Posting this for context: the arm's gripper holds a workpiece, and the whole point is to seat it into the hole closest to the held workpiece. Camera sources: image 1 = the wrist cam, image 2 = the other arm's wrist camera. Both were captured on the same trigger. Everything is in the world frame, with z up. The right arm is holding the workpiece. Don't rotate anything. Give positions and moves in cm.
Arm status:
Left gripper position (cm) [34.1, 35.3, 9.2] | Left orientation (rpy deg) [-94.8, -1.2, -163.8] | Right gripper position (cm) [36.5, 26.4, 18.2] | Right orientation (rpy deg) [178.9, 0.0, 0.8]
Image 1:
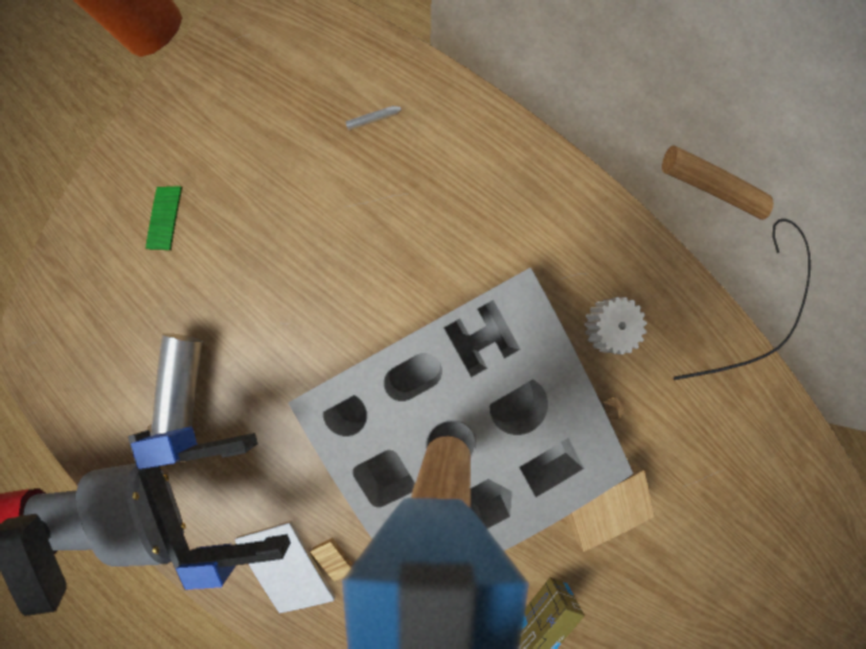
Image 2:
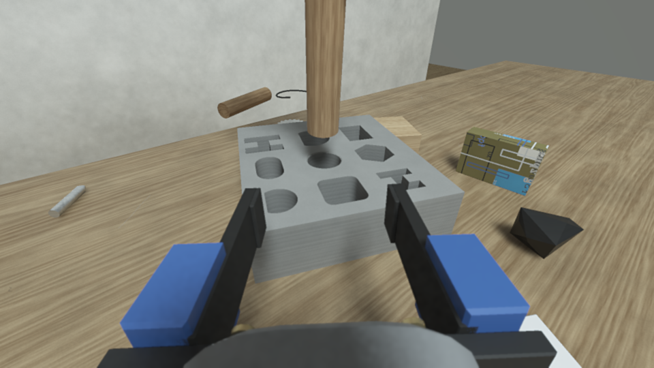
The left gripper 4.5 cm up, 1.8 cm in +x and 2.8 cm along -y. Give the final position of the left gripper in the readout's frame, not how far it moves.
[35.9, 32.5, 13.7]
